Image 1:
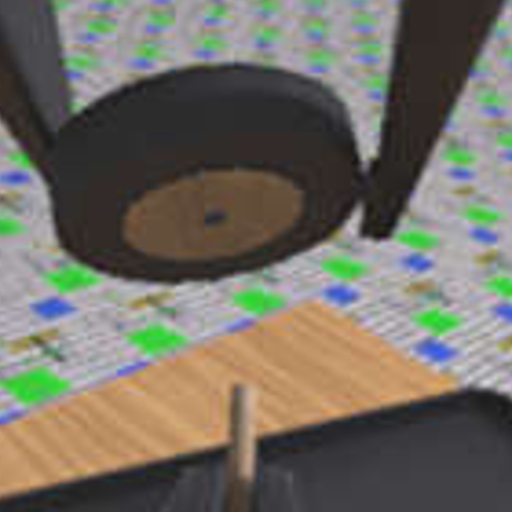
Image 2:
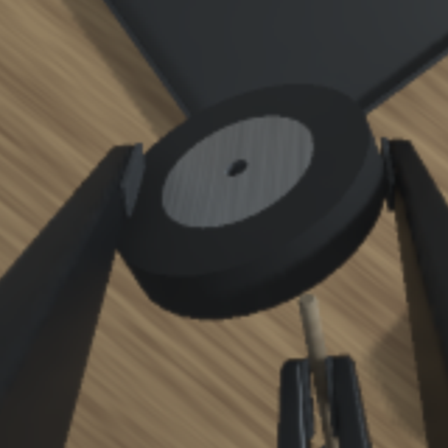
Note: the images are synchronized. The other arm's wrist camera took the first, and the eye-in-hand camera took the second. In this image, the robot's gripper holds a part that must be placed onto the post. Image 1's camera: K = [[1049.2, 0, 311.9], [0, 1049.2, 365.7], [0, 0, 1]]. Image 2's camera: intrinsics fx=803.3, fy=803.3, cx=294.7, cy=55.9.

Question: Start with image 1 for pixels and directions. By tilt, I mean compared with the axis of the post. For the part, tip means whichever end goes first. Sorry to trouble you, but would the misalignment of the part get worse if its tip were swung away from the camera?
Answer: Yes

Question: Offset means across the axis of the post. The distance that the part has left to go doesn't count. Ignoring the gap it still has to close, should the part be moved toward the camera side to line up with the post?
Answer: No

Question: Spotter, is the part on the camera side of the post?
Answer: Yes

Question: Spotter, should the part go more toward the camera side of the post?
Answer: No

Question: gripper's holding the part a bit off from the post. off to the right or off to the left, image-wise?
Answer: to the left

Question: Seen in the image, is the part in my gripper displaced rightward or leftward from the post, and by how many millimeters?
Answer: Leftward, 5.5 mm

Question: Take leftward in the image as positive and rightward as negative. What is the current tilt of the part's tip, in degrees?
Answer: -12.0°

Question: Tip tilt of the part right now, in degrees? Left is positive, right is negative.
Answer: -12.0°
